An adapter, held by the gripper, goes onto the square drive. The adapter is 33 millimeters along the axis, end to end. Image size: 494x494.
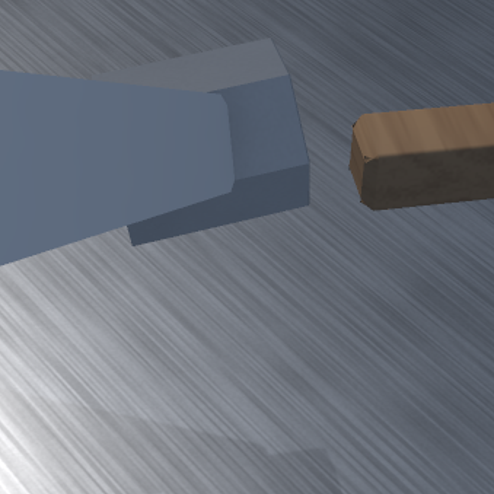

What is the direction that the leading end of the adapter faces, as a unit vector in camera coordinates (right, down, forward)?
[0.96, -0.23, 0.15]
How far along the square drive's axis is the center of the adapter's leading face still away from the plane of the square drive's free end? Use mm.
9.1 mm
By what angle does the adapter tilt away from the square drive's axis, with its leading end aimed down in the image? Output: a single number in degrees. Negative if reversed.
-7
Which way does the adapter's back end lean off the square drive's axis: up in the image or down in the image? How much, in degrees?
Down, 7 deg
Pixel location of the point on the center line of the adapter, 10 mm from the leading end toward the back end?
(237, 133)
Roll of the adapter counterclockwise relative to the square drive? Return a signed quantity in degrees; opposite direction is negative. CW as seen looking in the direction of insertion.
10
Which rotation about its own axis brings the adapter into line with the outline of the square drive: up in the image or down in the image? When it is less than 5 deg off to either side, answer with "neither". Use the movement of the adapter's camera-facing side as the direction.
Down
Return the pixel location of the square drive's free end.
(356, 163)
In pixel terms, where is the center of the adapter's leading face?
(291, 121)
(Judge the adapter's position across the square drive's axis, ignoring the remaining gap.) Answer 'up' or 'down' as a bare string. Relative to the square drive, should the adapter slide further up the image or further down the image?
down
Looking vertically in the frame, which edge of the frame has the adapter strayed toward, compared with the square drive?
The top edge
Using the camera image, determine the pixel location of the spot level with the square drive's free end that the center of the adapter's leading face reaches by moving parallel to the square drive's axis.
(339, 117)
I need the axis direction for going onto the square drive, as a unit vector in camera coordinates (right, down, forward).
[0.97, -0.11, 0.22]
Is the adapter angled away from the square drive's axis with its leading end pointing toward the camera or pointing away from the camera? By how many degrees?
Toward, 3 deg
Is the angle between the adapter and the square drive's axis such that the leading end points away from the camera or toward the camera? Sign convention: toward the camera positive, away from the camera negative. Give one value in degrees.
3
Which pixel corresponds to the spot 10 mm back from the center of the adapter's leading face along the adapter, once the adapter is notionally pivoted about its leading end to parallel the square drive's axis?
(236, 126)
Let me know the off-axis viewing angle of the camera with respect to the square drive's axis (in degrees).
77 deg
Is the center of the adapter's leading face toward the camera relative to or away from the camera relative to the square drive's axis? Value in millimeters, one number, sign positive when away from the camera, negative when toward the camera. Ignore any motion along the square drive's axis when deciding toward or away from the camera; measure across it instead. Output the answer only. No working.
10.5
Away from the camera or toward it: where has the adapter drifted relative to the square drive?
Away from it
